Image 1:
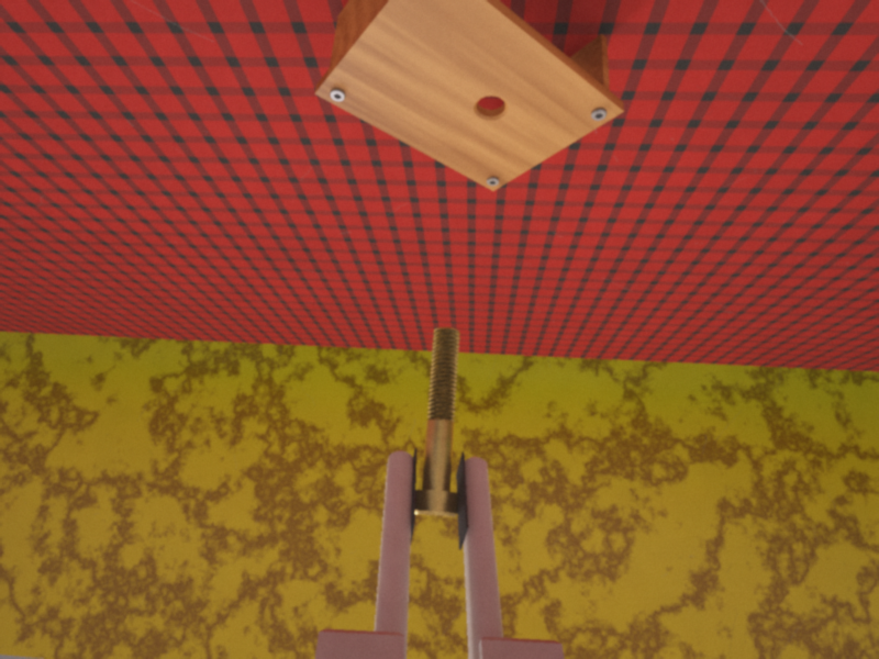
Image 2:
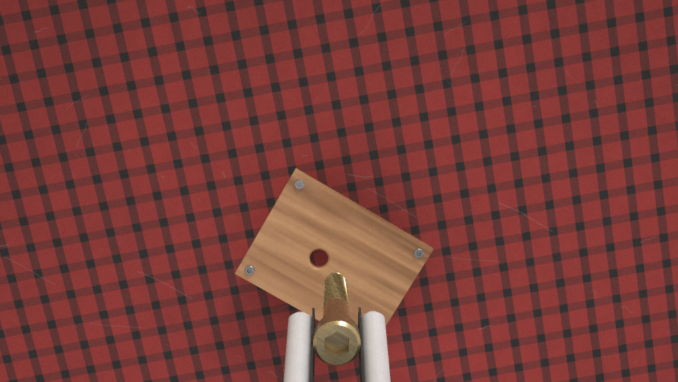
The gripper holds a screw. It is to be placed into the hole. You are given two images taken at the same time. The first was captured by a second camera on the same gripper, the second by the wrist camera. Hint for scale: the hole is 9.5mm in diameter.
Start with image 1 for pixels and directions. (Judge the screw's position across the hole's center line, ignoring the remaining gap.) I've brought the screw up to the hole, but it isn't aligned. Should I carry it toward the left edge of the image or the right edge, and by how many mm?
The right edge, 9.9 mm
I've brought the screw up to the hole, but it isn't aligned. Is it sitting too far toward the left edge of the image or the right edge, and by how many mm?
The left edge, 9.9 mm
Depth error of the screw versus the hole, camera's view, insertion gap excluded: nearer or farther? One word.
farther
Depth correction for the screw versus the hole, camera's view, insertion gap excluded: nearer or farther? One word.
nearer
